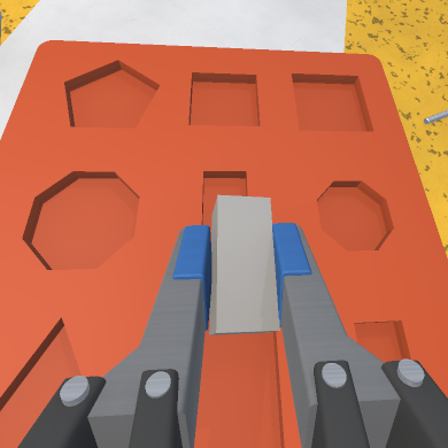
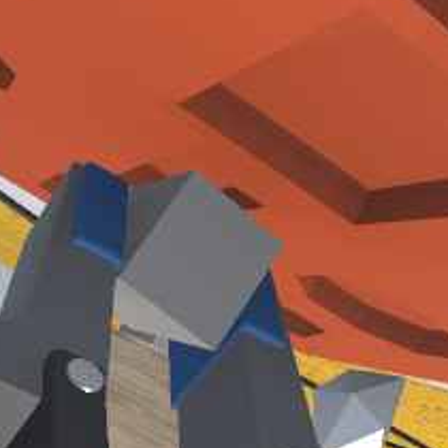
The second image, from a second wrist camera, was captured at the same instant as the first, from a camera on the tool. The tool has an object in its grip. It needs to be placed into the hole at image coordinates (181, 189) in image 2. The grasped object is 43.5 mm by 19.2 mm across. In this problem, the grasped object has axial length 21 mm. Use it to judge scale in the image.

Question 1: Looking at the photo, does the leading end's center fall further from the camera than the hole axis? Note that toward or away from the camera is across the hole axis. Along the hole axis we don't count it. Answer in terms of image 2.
no
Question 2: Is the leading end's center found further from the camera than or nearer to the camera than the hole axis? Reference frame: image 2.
nearer
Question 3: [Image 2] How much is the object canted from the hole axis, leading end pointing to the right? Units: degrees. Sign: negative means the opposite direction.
+7
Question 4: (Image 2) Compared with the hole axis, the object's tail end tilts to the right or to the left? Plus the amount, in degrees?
left, 7°
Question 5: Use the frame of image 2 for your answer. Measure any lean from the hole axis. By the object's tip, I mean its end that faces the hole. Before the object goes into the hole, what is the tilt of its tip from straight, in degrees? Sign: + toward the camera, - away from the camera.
-2°
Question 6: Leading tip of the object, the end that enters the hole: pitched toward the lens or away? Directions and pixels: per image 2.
Away
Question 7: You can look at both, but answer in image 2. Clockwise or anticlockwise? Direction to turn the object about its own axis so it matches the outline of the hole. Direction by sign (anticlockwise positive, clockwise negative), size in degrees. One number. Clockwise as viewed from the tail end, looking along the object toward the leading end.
0
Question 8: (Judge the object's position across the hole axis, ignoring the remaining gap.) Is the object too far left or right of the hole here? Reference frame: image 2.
right
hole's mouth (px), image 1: (225, 215)
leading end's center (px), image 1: (235, 270)
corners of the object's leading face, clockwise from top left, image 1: (211, 215), (257, 217), (263, 333), (209, 335)
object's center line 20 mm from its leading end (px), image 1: (246, 257)
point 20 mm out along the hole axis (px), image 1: (226, 197)
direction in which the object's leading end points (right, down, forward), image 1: [-0.22, 0.47, 0.85]
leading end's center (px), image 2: (189, 215)
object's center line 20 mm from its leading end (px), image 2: (127, 305)
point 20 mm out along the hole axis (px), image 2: (138, 269)
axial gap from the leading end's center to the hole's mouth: 10.6 mm
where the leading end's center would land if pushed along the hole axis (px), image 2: (215, 166)
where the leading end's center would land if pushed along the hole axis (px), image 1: (234, 275)
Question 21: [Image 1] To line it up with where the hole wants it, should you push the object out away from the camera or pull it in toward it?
Push out
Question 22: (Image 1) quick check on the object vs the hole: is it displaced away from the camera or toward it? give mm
toward the camera, 25.7 mm
